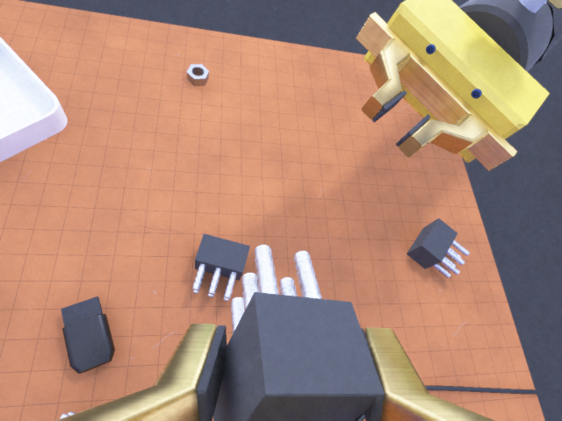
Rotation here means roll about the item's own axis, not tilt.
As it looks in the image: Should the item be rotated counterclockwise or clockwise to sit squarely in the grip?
counterclockwise
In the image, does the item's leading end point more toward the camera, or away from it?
away
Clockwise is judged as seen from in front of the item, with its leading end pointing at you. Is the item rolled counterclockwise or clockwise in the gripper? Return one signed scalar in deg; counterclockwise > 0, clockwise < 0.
21.6
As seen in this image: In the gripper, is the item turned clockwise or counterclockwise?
clockwise
